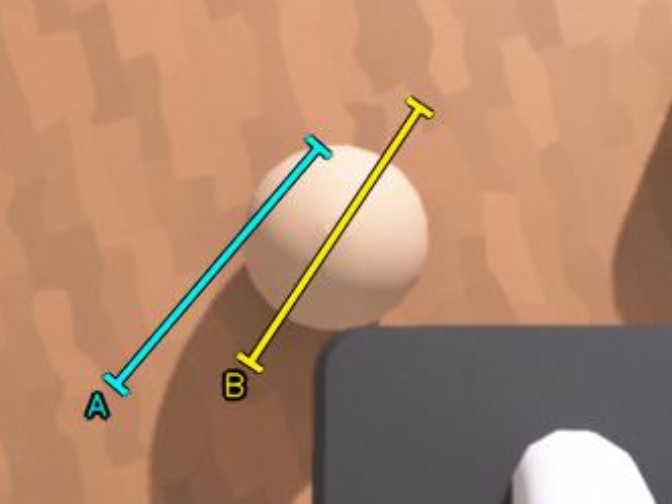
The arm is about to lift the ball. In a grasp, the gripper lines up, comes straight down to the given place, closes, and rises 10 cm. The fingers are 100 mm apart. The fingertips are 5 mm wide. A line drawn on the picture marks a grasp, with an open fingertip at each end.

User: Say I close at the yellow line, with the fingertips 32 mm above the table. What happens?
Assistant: It's held firmly, and lifts cleanly.
